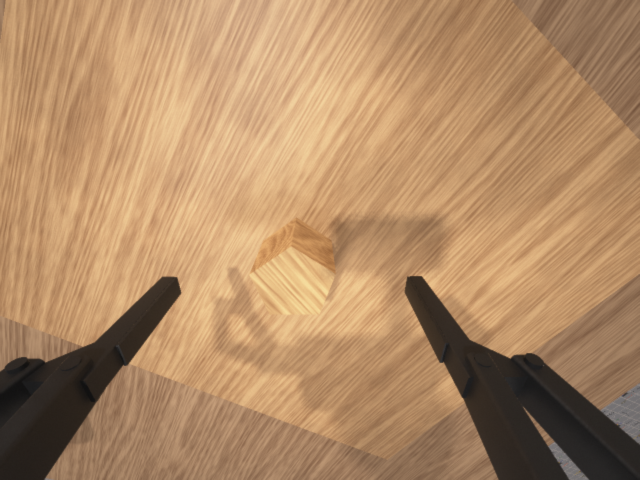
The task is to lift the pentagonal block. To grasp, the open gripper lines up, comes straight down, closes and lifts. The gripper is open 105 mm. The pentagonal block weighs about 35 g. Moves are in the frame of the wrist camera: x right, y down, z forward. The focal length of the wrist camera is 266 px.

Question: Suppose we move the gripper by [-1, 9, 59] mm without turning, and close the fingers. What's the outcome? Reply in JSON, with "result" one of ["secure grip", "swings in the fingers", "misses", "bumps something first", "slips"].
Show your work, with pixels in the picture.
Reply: Open fingertips: [224, 283] and [377, 282]
Their height above the table: 9 mm
Way in: clear.
The fingers overlap it by 33 mm from their tips.
Width at the pads: 29 mm
Once gripped, the pads press on it about 20° from head-on.
Weight: about 35 g
Center of mass: [295, 266], 19 mm horizontally from the middle of where it's gripped
The pads can hold that.
Answer: {"result": "secure grip"}

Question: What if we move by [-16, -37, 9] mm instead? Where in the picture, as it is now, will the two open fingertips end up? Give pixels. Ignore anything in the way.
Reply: [157, 207] and [367, 208]

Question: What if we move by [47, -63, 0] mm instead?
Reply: [281, 149] and [505, 150]
